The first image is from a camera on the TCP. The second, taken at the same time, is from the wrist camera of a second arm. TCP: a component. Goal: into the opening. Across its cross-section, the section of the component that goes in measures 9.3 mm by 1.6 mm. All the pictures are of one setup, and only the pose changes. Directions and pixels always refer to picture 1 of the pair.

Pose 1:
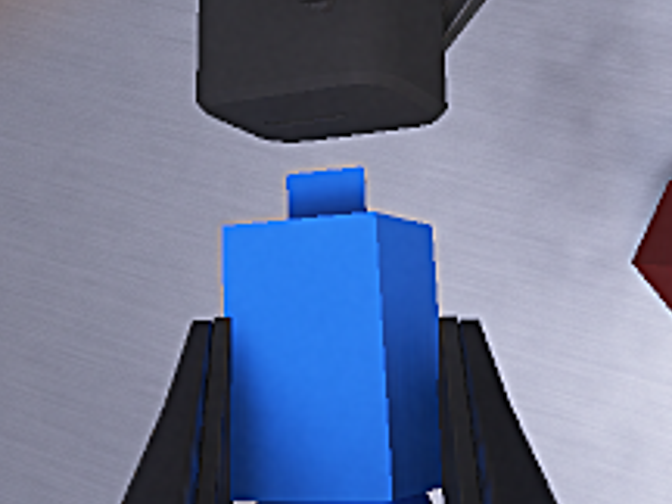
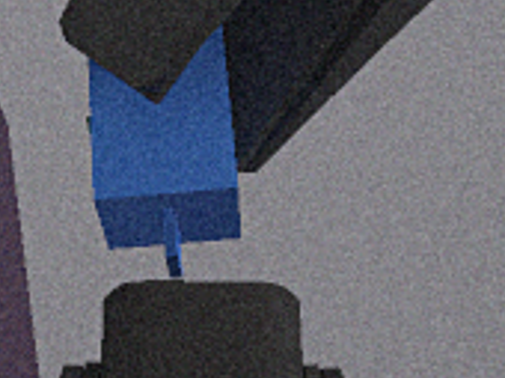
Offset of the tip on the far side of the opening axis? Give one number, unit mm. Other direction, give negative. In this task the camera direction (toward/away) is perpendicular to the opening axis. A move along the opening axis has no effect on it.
2

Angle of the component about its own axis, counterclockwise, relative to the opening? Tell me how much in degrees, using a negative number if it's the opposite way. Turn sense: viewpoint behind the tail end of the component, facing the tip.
-2

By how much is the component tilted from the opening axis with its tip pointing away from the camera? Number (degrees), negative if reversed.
-4
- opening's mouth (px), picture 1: (308, 120)
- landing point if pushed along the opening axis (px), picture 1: (326, 123)

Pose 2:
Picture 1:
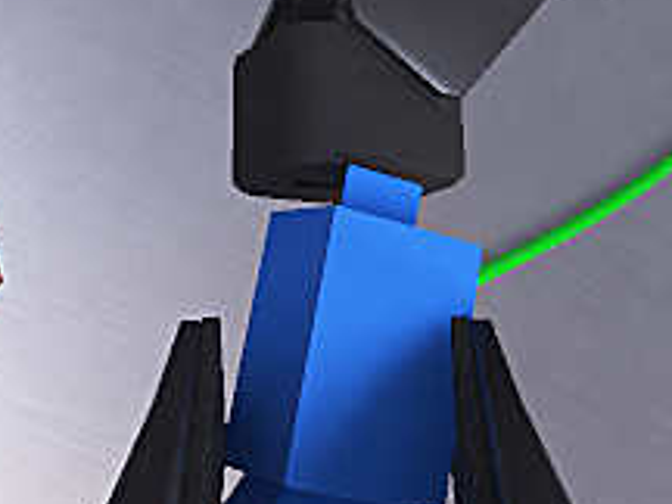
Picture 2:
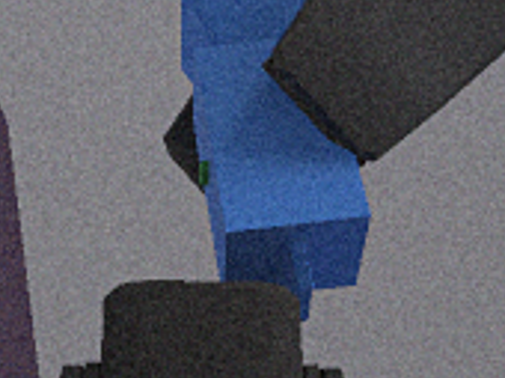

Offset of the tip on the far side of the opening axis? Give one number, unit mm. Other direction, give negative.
-11

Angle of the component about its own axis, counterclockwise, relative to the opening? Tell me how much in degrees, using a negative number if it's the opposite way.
1

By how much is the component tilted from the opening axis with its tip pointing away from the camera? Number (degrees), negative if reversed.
-3
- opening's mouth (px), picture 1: (327, 186)
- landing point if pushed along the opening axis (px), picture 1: (382, 164)
